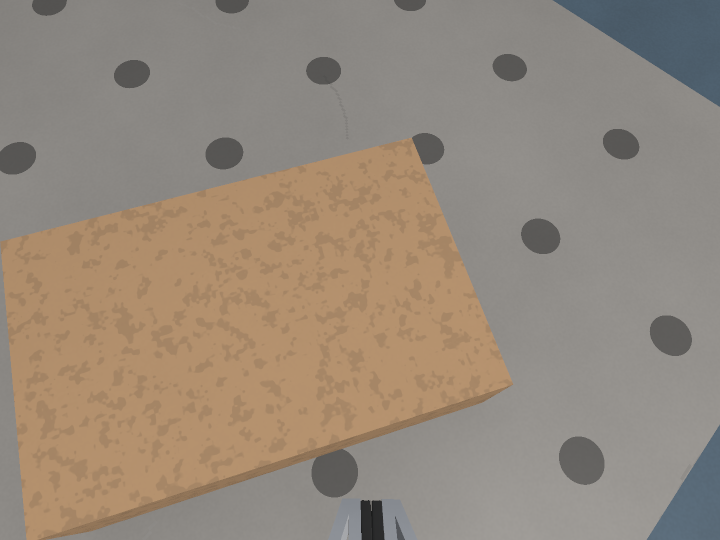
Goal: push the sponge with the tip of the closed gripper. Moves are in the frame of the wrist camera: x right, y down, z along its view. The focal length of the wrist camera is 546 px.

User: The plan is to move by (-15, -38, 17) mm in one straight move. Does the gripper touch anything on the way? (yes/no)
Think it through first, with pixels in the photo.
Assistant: Path of the gripper's tip: (370, 507) to (301, 305)
Height above the table: 19 mm to 17 mm
After 10 mm, a finger hits the sponge at (325, 446).
Answer: yes
